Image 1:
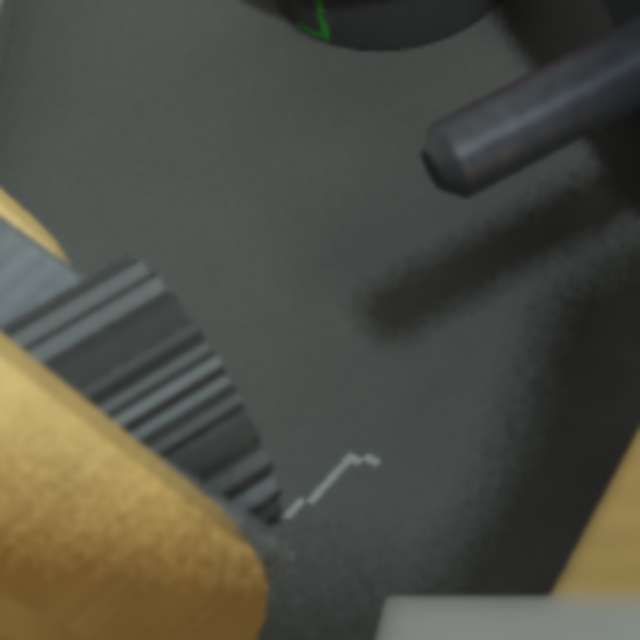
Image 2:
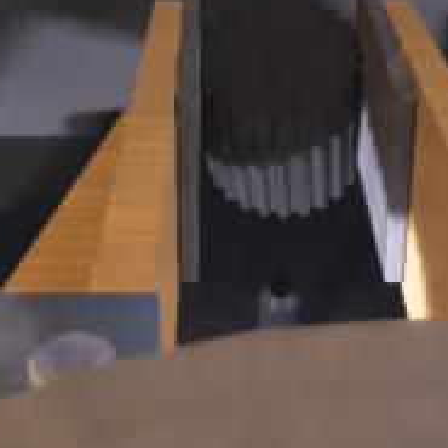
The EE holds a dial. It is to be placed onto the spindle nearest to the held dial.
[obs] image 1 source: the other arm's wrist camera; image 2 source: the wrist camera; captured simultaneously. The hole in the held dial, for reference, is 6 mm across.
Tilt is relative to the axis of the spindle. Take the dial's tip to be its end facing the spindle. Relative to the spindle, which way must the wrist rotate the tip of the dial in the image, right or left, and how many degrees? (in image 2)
Left, 4.4 degrees
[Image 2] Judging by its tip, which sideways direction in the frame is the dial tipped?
Right
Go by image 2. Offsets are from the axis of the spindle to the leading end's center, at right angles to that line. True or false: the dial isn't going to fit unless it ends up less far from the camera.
True
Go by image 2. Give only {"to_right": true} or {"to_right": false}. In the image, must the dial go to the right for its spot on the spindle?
{"to_right": true}
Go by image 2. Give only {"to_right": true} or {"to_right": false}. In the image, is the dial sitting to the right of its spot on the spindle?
{"to_right": false}
